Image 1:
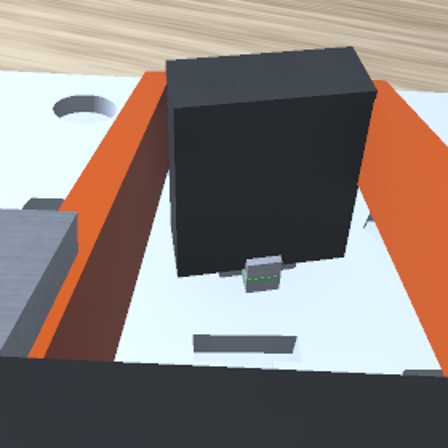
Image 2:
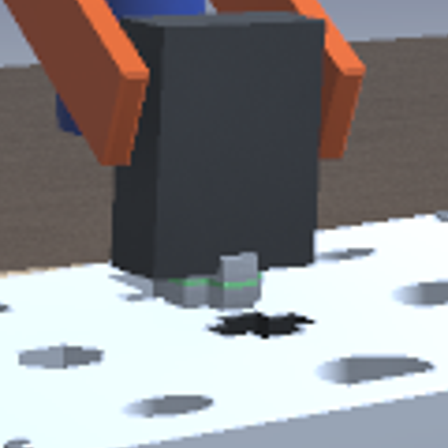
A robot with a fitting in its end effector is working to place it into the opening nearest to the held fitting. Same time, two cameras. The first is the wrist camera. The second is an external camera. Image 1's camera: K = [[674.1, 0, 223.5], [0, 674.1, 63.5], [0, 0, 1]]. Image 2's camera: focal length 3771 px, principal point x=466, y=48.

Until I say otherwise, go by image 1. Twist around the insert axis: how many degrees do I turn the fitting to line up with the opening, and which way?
6°, clockwise
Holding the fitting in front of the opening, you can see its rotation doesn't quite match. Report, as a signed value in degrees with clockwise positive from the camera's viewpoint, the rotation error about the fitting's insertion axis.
-6 degrees
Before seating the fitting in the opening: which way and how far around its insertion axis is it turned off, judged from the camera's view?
counterclockwise 6°
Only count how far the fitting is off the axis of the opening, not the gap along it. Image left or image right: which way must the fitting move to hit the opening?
Image left
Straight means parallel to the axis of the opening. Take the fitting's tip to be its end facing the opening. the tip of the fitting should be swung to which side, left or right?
left
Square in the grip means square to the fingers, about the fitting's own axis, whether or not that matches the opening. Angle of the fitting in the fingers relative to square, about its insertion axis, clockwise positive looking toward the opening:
-11°
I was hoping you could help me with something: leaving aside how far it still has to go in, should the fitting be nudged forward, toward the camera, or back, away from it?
back
